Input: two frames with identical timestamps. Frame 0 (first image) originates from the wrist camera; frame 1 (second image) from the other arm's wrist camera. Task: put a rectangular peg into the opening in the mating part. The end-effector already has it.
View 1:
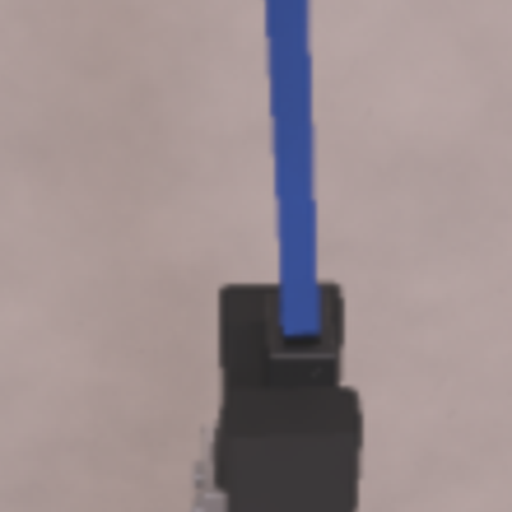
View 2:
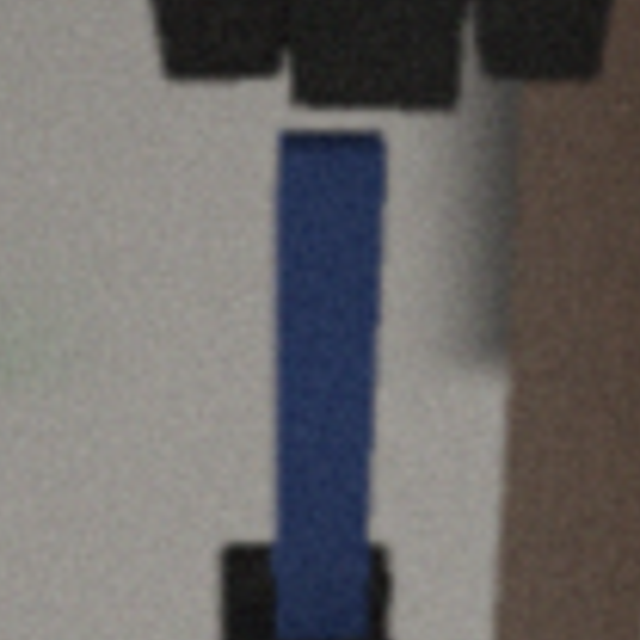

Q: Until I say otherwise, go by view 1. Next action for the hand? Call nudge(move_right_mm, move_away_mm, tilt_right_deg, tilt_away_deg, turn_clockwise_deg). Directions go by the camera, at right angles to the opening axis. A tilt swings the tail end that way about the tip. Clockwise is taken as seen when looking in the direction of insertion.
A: nudge(-0.1, 2.9, 3, 0, -4)
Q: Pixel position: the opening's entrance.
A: [299, 322]
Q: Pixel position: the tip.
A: [300, 313]
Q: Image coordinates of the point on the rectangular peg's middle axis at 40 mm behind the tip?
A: [287, 8]
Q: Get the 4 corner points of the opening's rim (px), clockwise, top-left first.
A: [279, 299], [314, 298], [320, 345], [283, 346]
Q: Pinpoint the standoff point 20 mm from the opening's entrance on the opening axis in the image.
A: [303, 189]
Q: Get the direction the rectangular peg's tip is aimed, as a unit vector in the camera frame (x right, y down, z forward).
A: [0.06, 0.66, 0.75]
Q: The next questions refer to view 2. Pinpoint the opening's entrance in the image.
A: [373, 89]
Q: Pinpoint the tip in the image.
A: [331, 137]
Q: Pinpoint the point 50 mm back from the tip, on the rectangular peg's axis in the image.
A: [319, 629]
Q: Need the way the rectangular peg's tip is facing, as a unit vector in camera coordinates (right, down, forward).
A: [0.04, -0.69, -0.72]
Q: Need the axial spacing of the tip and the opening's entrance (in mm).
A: 4.0 mm
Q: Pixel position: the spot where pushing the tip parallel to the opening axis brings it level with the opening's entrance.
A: [332, 88]
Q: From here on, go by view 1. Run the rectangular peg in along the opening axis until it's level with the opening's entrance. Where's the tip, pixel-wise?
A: [300, 338]
